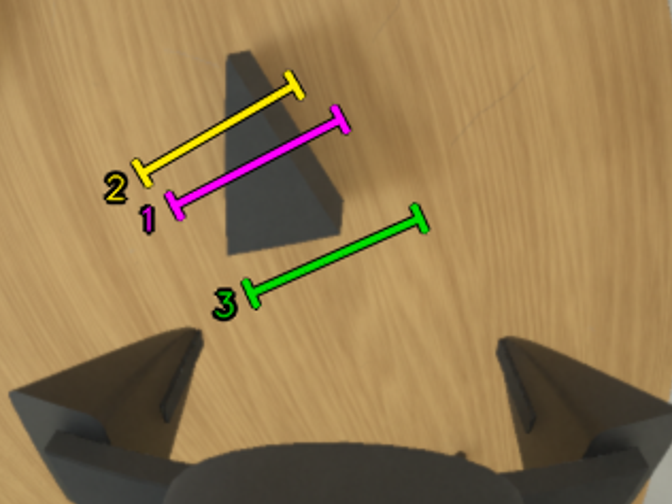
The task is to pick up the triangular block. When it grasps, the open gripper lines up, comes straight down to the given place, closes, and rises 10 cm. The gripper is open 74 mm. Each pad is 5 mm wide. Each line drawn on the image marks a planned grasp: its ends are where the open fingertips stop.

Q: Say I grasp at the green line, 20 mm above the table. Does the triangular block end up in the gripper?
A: No.
